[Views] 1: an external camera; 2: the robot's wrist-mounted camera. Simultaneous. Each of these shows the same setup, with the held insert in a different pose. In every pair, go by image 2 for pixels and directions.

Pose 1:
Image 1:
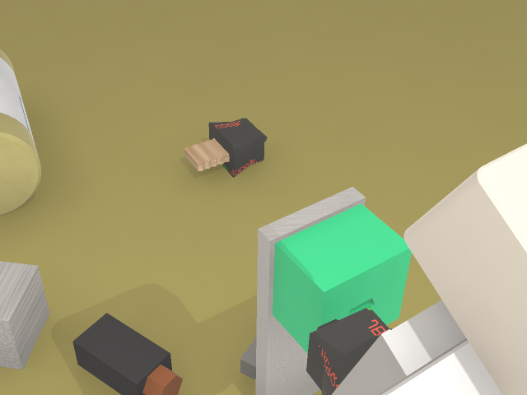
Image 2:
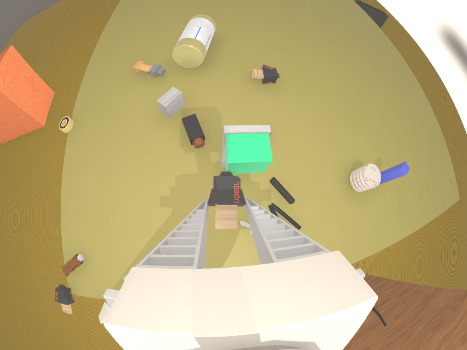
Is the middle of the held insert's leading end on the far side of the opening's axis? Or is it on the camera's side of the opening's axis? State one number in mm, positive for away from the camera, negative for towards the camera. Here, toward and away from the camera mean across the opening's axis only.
-10.6
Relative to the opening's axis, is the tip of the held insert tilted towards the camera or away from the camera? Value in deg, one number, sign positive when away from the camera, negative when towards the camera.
1
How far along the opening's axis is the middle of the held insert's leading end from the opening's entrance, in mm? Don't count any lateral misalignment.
4.9 mm

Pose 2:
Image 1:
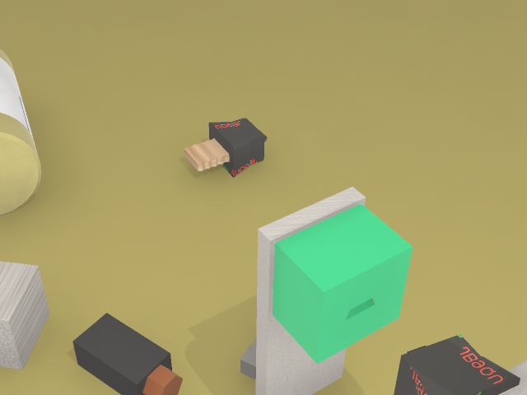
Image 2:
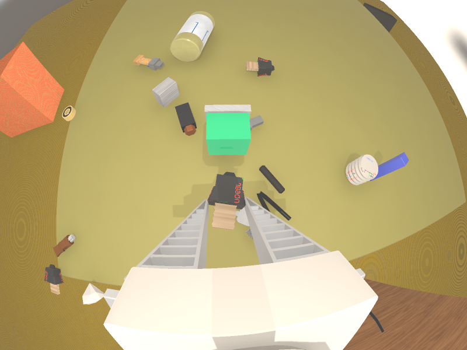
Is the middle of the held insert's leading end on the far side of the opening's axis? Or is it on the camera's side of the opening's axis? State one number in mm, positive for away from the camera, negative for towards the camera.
0.3
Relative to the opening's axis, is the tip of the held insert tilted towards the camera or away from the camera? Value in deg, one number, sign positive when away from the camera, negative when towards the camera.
4
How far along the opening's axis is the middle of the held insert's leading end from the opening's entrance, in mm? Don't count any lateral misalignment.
26.4 mm
